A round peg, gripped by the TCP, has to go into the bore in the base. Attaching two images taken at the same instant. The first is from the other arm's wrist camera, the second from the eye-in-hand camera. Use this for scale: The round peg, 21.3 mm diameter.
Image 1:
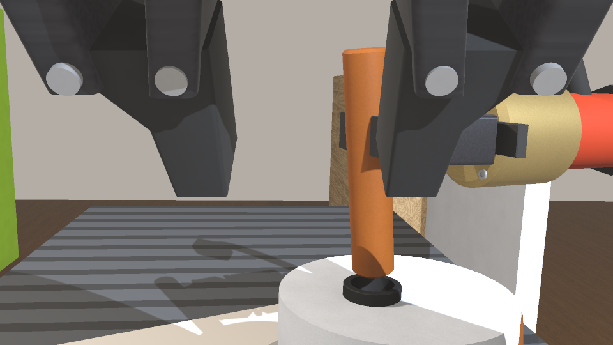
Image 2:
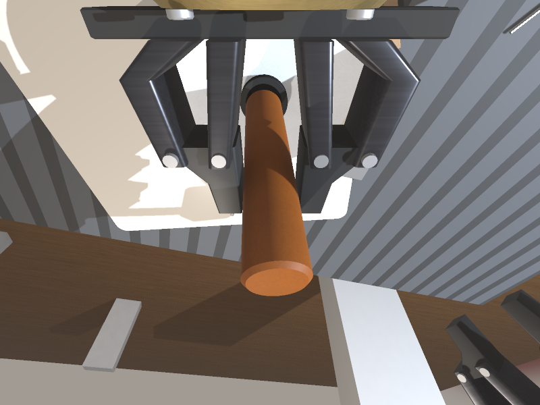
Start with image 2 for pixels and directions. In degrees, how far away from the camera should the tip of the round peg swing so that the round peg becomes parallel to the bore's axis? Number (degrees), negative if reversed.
7
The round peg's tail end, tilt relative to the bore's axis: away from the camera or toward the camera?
Away
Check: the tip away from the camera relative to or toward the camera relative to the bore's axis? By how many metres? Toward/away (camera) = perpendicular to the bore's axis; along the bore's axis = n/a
0.000 m
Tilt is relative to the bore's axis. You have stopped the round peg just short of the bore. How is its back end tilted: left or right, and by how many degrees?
Right, 4°
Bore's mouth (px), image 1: [372, 283]
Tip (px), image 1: [373, 270]
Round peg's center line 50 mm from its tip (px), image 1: [369, 175]
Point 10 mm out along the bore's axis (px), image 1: [373, 264]
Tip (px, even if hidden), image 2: [263, 106]
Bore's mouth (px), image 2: [263, 103]
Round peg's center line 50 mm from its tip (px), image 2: [267, 157]
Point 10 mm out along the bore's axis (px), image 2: [263, 108]
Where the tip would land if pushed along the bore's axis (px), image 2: [263, 103]
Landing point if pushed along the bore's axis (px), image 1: [372, 283]
